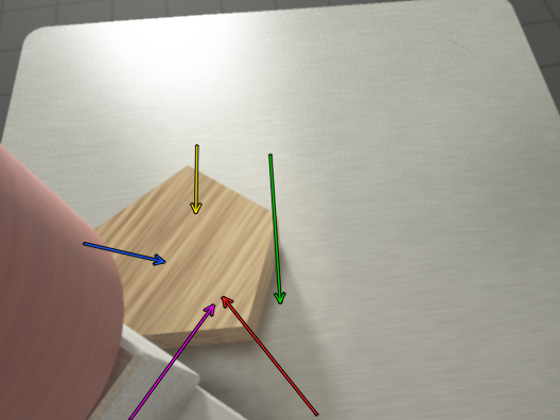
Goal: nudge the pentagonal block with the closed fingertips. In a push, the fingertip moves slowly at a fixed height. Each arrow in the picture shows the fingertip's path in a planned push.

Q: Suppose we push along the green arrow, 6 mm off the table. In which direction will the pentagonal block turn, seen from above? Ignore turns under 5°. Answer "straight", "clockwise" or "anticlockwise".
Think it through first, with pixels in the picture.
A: The push goes from [270, 155] to [280, 302].
In the picture, it goes mostly down.
The center of mass is at [194, 262]. Projected to the push's height, it's at [199, 270].
The push's line passes right of the center of mass.
Pushing down, right of the center of mass, turns it clockwise.
Answer: clockwise
